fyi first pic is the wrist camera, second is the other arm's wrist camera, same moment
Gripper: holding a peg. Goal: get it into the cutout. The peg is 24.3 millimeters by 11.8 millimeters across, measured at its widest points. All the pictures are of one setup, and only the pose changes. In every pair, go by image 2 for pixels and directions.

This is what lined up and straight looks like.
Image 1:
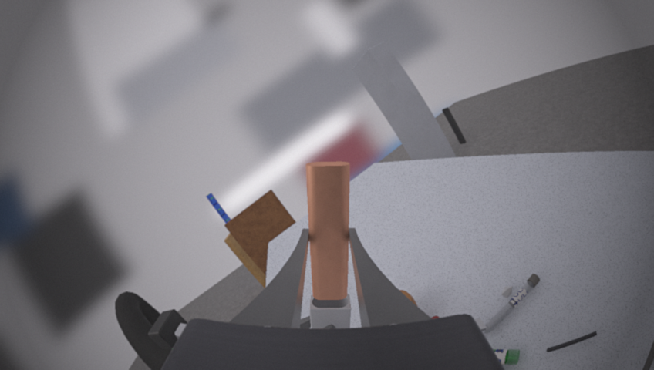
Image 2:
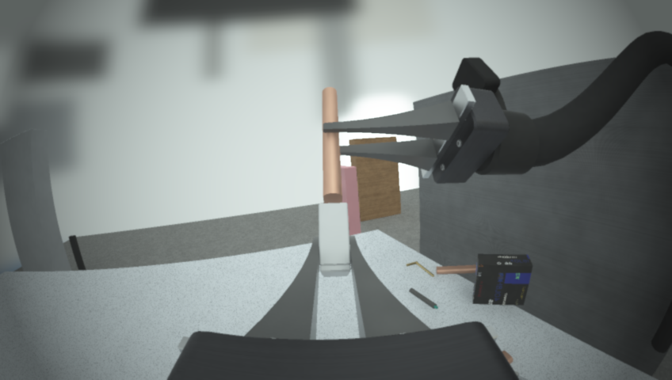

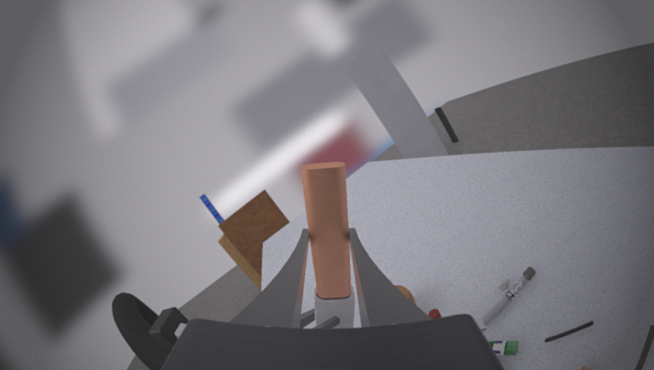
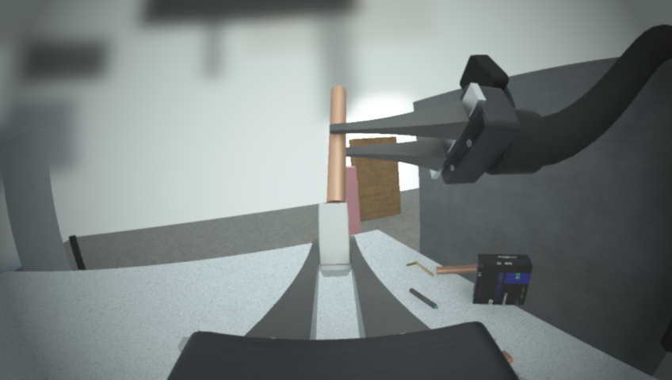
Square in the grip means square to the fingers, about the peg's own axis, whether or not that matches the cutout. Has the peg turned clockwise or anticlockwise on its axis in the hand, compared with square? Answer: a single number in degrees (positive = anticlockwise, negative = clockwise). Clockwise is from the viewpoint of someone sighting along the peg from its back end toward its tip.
0
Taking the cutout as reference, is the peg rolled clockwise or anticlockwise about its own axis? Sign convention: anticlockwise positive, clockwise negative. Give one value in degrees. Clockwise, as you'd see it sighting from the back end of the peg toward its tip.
-2
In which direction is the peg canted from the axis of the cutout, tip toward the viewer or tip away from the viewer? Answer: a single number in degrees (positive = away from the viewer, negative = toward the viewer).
4
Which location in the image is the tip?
(336, 206)
